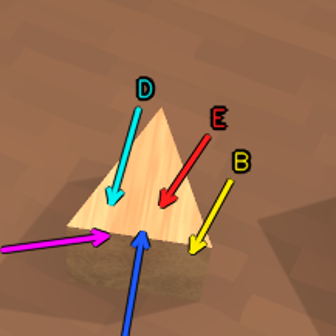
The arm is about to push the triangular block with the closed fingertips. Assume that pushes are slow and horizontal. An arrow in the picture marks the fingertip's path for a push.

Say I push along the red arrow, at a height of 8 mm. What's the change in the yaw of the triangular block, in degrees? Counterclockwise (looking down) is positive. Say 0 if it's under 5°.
17
